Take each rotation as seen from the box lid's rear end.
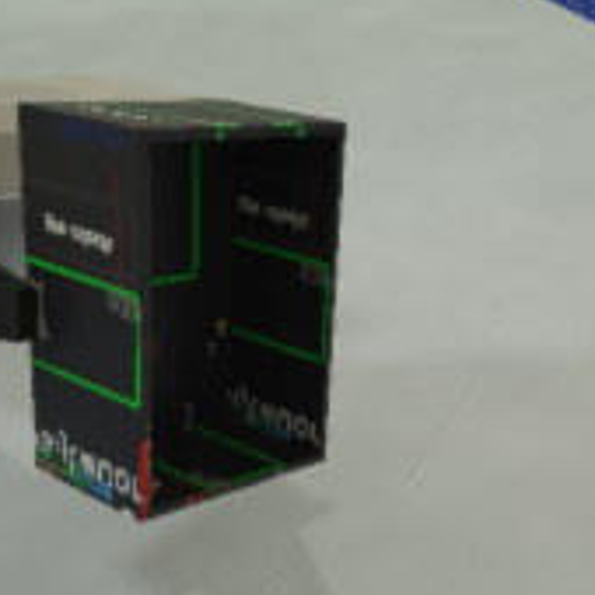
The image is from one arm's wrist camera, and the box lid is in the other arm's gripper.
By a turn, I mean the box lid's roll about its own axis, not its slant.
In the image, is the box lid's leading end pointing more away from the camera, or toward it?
toward
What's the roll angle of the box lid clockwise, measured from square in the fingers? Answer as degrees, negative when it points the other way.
-1
